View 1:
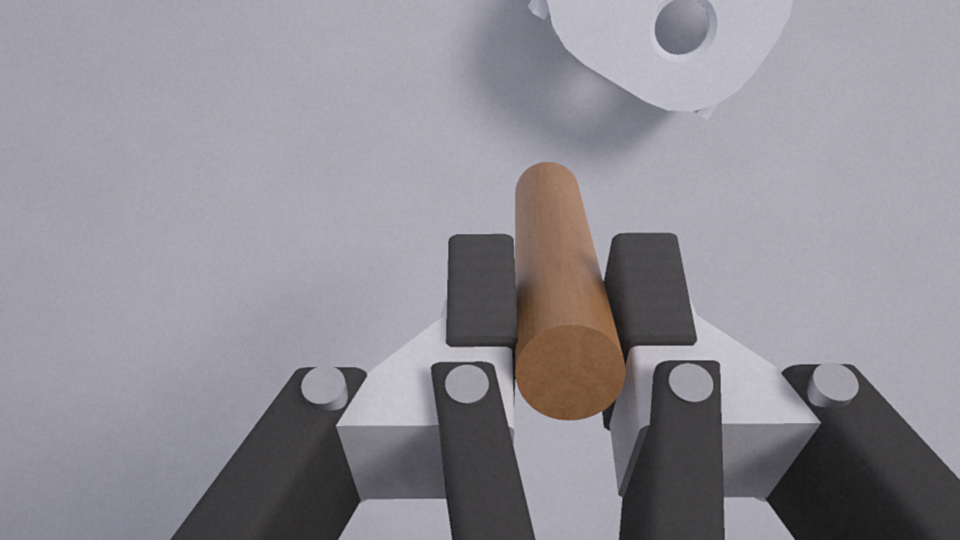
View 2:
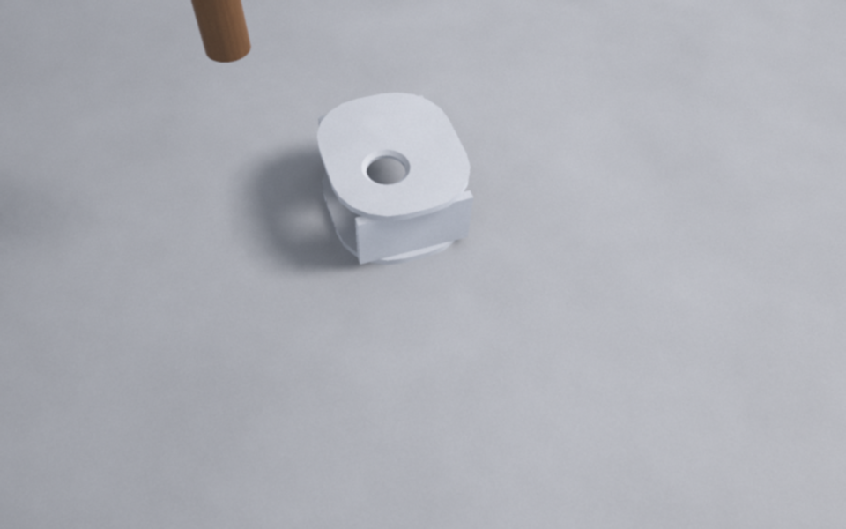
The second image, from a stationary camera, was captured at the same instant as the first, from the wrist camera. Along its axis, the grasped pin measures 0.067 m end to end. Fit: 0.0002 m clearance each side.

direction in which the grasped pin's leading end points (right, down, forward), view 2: [-0.01, 0.61, 0.79]
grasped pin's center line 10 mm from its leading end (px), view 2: [219, 15]
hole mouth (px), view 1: [683, 27]

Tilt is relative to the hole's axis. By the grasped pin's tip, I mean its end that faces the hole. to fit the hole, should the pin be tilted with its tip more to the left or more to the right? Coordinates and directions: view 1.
left

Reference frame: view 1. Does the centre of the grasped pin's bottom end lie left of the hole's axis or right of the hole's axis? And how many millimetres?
left, 32 mm

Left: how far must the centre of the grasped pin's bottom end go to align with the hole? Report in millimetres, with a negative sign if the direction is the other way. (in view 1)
-32
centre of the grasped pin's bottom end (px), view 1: [547, 193]
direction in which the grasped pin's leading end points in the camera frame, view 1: [0.04, -0.39, 0.92]
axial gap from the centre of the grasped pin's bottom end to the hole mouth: 41 mm
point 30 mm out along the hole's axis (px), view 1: [721, 43]
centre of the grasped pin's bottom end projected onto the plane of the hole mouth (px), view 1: [533, 141]

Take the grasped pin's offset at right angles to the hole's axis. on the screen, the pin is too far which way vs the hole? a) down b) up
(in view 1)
a
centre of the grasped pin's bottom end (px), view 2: [228, 48]
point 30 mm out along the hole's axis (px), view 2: [385, 91]
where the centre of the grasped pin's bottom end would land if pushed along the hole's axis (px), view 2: [252, 158]
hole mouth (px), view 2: [385, 167]
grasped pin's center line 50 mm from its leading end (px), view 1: [561, 306]

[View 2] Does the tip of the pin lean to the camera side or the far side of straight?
It leans to the camera side, by 1.7°.

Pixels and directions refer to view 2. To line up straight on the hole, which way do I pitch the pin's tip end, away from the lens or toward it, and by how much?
Away from the lens, 1.7°
